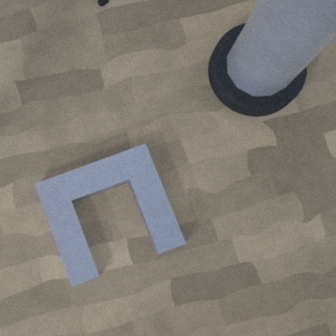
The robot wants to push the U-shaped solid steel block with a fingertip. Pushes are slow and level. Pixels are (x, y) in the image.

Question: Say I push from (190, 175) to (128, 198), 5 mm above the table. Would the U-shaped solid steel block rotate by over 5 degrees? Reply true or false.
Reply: false
